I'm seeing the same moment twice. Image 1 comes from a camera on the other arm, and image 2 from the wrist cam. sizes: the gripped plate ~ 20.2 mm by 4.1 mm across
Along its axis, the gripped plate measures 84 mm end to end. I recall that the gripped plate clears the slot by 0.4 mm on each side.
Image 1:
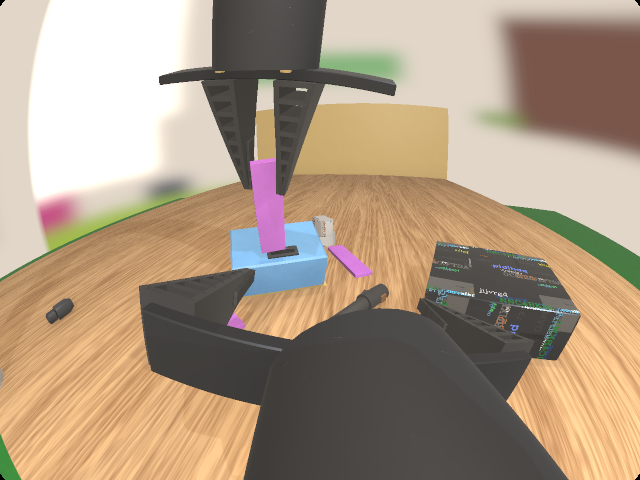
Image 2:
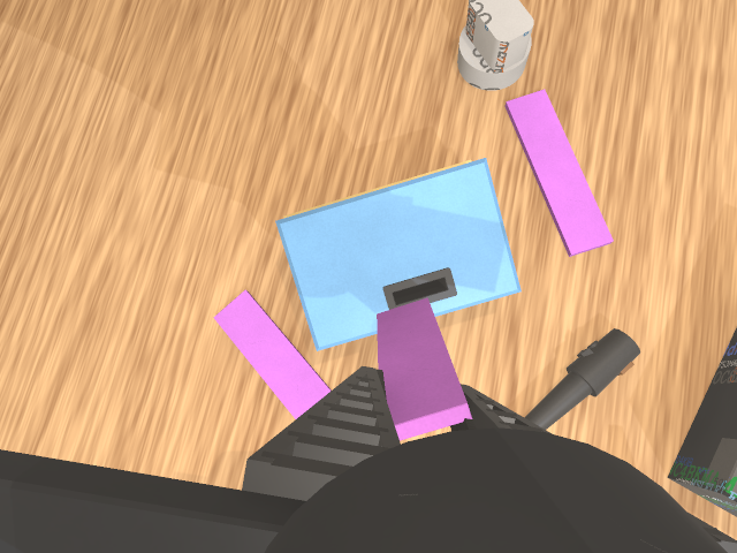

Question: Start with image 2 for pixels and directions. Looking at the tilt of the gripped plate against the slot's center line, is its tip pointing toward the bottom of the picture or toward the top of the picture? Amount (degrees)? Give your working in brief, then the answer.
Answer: Tip at [403, 310]
50 mm back along its center line: [414, 363]
If it were straight, that would be at [415, 343]
The difference has a component of 19.8 px toward the bottom of the picture
At about 3.44 px/mm, that's 19.8 / 3.44 = 5.8 mm
Its back end leans asin(5.8 / 50) = 7° that way, so its tip points toward the top of the picture
Final answer: Up, 7°
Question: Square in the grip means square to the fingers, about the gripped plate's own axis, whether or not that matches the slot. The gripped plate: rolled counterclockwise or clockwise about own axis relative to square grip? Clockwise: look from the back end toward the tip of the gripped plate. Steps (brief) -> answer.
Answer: Across its tip, its midline runs from [378, 318] to [429, 302]
Square in the fingers, that would run from [377, 305] to [429, 315]
So it's rolled about 30° counterclockwise
Final answer: Counterclockwise
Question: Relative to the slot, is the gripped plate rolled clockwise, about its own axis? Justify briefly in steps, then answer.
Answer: Across its tip, its midline runs from [378, 318] to [429, 302]
Matched to the slot, that would run from [378, 317] to [429, 303]
So it's rolled about 2° counterclockwise
Final answer: No
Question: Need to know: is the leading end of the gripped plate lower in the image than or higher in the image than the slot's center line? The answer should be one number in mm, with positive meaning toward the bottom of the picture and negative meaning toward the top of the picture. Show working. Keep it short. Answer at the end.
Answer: Tip at [403, 310], slot at [420, 291]
Gap along the axis ≈ 7.3 mm
Pushed straight in, it lands at [402, 307]
Its miss has a component of 15.8 px toward the bottom of the picture
Scale that way ≈ 2.53 px/mm
Offset = 15.8 / 2.53 = 6.2 mm
Final answer: +6.2
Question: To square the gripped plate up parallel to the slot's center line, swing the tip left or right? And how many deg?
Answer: 0°
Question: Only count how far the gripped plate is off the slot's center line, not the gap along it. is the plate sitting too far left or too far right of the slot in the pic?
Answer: too far left
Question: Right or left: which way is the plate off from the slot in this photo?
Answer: It's off to the left.
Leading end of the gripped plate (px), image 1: [273, 249]
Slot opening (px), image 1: [282, 251]
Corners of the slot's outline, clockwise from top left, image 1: [270, 251], [293, 247], [294, 251], [271, 254]
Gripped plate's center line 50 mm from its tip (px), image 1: [269, 203]
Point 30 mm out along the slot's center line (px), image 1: [281, 224]
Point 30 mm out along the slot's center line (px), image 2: [429, 304]
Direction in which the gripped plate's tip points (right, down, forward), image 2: [0.01, -0.24, 0.97]
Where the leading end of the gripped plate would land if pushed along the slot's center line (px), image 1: [273, 255]
